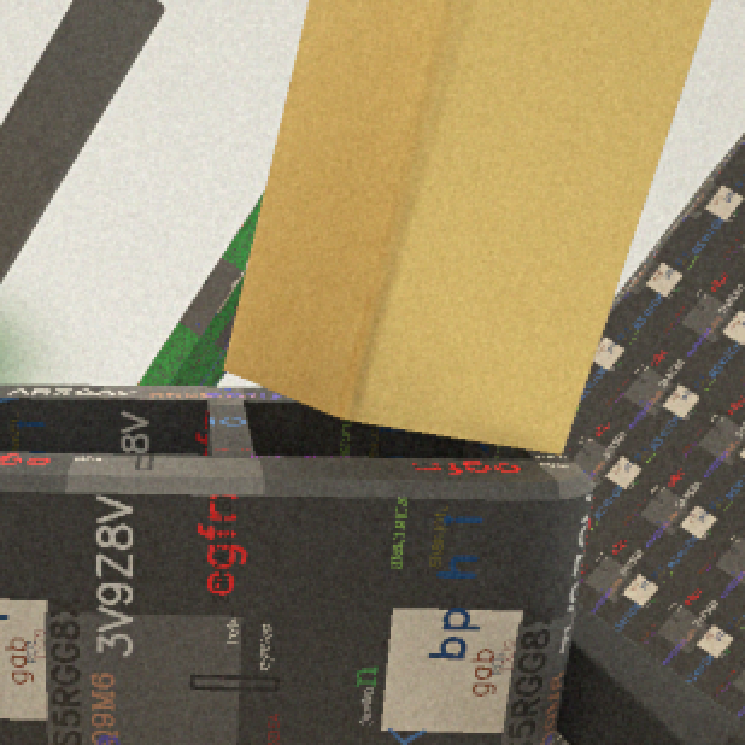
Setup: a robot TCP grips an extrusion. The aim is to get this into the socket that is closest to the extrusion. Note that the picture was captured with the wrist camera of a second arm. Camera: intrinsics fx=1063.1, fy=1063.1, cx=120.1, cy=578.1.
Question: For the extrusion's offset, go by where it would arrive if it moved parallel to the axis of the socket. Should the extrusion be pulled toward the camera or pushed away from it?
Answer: pushed

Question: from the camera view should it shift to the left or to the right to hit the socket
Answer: to the left

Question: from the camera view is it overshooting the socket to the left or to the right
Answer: to the right

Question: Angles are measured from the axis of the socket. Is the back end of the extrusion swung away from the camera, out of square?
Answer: Yes

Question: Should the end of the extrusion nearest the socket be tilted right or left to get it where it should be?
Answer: right

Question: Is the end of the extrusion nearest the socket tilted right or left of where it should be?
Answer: left
